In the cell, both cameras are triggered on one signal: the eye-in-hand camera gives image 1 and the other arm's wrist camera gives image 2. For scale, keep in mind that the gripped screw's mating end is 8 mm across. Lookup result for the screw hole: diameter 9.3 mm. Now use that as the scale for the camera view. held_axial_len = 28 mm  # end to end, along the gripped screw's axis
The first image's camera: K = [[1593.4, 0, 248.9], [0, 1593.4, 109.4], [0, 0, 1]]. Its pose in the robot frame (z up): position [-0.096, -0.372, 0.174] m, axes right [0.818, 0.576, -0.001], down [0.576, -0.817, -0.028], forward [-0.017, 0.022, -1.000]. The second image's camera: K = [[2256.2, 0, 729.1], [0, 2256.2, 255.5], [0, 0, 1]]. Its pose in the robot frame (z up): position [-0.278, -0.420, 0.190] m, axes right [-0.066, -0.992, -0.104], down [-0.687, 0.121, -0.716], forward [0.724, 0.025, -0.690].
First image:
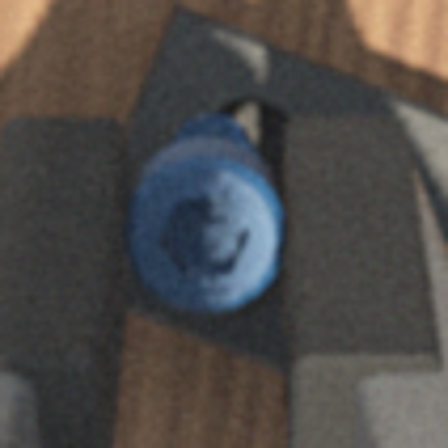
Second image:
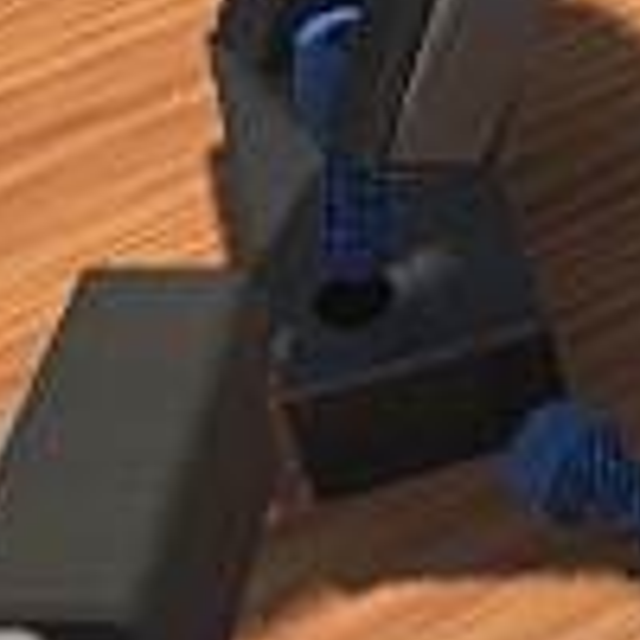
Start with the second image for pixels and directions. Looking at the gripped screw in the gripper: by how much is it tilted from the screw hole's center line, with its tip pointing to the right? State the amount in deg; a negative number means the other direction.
-12.5
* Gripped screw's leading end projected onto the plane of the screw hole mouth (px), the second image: (376, 310)
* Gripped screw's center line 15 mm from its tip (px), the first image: (208, 194)
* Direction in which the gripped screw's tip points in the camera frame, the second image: [-0.08, 0.81, 0.58]
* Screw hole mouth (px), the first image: (249, 145)
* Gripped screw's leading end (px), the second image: (360, 258)
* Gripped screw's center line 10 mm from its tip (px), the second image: (359, 182)
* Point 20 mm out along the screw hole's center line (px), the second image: (313, 165)
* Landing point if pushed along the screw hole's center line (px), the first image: (214, 153)
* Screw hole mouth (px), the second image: (354, 298)
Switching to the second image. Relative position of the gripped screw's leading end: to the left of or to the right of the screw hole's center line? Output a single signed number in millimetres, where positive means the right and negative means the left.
+1.9
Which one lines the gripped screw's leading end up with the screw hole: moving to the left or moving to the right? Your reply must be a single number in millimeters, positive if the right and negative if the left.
-1.9
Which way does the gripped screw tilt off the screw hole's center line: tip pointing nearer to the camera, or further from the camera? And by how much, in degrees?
Nearer, 4.7 deg
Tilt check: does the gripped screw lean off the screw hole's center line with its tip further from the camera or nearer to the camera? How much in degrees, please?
Nearer, 4.7 deg
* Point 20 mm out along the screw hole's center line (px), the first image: (249, 144)
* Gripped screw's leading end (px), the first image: (212, 153)
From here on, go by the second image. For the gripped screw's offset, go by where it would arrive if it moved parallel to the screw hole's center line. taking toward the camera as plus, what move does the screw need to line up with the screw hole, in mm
-2.9 mm
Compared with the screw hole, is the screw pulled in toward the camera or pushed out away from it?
Pulled in
